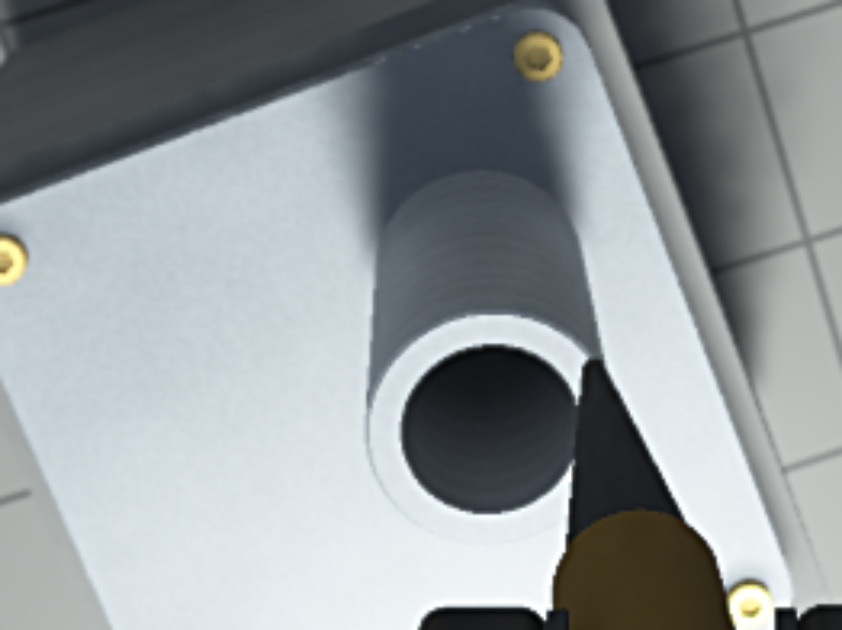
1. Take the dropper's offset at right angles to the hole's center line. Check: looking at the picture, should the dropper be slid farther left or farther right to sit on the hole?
Farther left

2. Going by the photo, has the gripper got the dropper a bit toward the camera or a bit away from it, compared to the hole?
A bit toward the camera, 8.8 mm.
